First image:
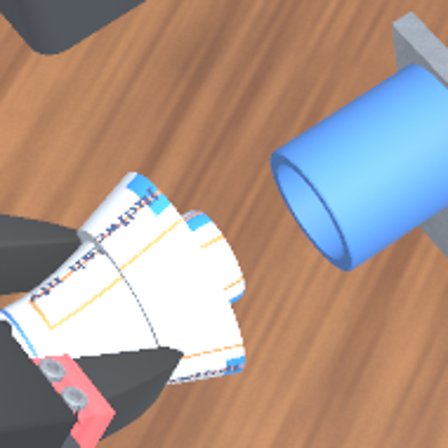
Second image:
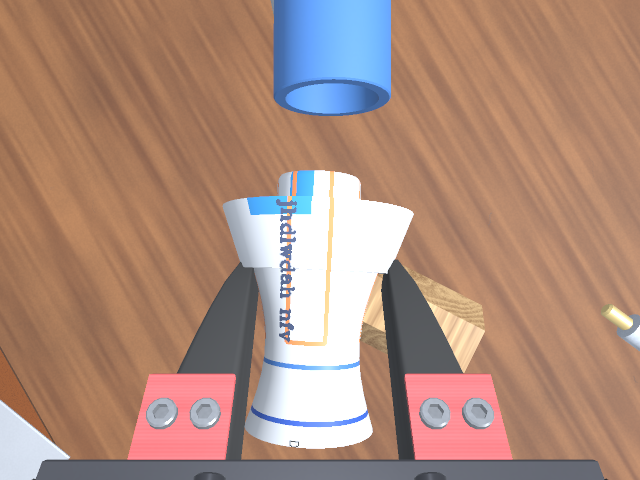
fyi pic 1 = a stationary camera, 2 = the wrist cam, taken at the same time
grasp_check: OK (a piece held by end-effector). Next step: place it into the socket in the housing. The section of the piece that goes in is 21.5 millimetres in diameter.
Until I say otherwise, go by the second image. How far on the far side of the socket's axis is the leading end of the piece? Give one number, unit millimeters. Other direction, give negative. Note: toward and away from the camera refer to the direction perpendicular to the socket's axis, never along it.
-1.2
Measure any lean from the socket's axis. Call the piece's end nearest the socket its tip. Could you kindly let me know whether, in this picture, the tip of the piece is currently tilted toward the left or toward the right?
The tip is tilted toward the right.
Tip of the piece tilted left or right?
Right
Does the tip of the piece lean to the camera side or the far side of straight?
It leans to the far side, by 3.2°.
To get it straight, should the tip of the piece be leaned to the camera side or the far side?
Lean it 3.2° to the camera side.
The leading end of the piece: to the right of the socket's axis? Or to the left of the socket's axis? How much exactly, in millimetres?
left, 3.3 mm
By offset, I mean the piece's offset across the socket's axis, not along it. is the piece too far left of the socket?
yes
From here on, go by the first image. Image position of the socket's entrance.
(310, 212)
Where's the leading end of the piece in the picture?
(219, 252)
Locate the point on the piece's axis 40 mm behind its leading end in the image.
(52, 346)
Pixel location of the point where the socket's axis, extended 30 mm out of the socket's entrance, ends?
(193, 288)
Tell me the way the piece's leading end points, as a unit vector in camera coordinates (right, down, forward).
[0.79, -0.43, 0.44]
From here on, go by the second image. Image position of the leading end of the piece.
(319, 179)
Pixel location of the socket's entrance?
(332, 99)
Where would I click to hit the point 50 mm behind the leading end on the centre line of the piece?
(311, 375)
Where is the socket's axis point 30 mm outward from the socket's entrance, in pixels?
(332, 213)
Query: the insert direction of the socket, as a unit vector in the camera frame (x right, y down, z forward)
[0.00, -1.00, 0.03]
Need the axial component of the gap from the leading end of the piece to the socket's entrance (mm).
21.2 mm
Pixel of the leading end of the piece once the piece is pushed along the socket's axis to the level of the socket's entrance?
(319, 98)
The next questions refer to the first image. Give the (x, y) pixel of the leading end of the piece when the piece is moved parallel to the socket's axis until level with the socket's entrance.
(301, 199)
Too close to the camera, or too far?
Too far.
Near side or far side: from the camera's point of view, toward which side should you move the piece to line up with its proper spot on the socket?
Near side
